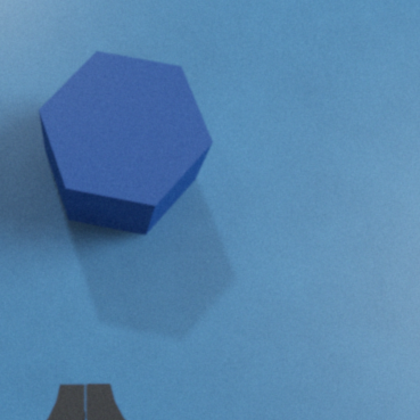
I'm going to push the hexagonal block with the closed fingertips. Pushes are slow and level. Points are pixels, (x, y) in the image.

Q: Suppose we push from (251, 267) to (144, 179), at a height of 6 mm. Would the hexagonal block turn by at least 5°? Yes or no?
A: No

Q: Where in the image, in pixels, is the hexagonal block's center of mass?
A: (122, 146)

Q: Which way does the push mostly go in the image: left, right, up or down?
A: left
